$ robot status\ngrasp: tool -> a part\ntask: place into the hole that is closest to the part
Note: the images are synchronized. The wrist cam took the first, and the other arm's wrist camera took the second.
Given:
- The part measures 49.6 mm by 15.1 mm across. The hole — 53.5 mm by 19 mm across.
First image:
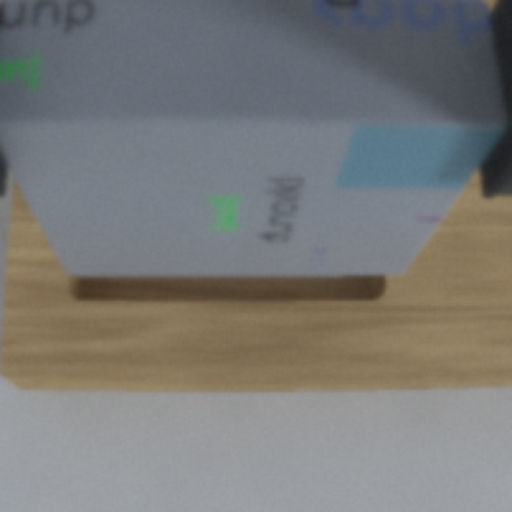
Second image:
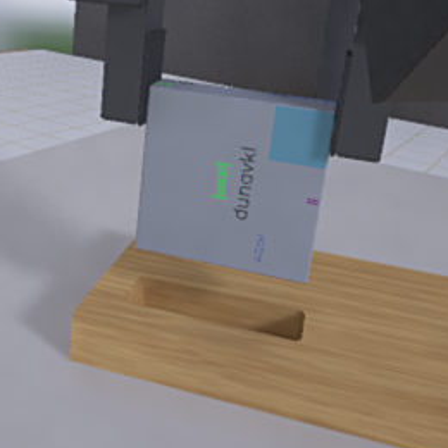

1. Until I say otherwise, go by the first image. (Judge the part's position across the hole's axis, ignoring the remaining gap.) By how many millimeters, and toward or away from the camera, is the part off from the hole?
3.2 mm toward the camera.

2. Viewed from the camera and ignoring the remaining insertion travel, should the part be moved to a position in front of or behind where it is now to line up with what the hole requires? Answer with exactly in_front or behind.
behind
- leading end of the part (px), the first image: x=235, y=227
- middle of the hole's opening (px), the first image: x=227, y=246
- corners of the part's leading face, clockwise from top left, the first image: x=70, y=180, x=397, y=181, x=404, y=276, x=64, y=276
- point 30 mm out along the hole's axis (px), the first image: x=231, y=174
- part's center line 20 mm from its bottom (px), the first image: x=239, y=171
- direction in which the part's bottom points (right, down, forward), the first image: [0.00, 0.31, 0.95]
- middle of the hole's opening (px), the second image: x=214, y=305
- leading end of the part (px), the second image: x=222, y=255
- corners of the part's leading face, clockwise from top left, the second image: x=148, y=230, x=310, y=262, x=307, y=284, x=134, y=248
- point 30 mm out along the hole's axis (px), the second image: x=226, y=214
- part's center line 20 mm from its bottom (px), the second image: x=230, y=191
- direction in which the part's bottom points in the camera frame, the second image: [-0.09, 0.96, 0.27]
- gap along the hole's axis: 18.5 mm
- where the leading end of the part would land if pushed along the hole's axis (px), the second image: x=215, y=311
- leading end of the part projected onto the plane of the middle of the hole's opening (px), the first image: x=232, y=265
